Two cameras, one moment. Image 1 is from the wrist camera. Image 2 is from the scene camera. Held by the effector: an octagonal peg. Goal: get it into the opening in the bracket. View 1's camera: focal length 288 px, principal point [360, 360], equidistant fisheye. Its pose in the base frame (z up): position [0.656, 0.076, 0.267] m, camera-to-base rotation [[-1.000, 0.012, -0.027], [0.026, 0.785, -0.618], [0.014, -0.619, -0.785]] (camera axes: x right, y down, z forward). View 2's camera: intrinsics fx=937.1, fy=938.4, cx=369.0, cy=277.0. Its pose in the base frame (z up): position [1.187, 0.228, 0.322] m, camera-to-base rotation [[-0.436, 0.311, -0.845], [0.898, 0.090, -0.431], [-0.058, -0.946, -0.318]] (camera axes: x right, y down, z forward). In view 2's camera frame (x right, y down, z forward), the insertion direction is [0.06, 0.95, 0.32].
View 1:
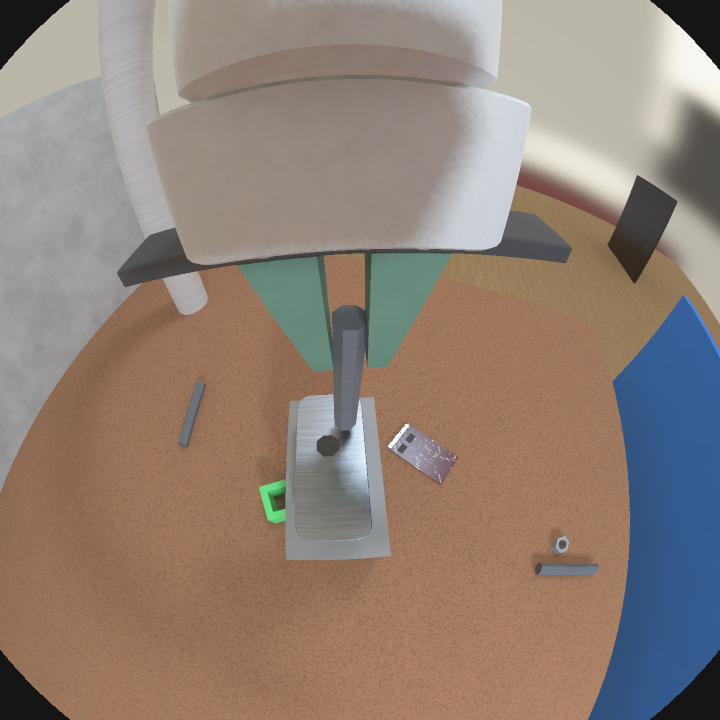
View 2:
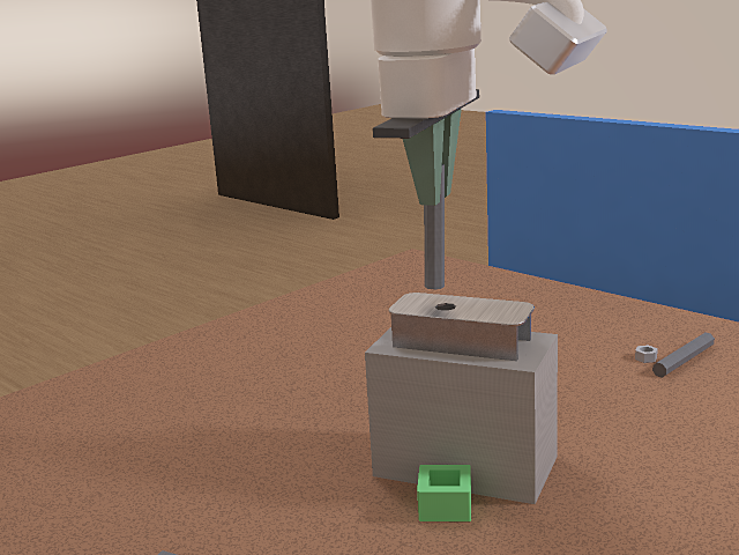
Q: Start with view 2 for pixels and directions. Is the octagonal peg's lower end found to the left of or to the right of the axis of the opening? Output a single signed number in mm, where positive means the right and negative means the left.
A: -7
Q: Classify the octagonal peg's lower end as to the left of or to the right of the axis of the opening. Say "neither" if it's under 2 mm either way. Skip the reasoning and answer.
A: left
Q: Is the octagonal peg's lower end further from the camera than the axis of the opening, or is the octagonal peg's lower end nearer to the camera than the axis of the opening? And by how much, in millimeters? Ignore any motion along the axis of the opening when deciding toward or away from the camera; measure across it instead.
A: further, 14 mm
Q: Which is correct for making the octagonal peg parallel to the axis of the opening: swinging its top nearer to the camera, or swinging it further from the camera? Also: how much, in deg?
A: nearer, 2°
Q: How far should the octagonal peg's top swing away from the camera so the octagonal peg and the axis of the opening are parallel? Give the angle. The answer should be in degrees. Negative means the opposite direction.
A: -2
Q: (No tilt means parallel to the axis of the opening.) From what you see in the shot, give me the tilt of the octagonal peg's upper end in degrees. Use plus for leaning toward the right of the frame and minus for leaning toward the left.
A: 2°
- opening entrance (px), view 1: [327, 445]
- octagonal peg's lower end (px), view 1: [345, 420]
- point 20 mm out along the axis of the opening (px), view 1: [324, 431]
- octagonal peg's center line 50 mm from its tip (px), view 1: [347, 368]
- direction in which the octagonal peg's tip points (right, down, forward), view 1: [-0.06, 0.61, 0.79]
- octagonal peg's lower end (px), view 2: [434, 286]
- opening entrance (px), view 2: [445, 306]
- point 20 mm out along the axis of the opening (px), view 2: [444, 276]
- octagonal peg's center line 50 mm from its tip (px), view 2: [434, 210]
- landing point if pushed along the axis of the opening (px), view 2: [434, 299]
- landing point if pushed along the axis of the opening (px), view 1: [345, 427]
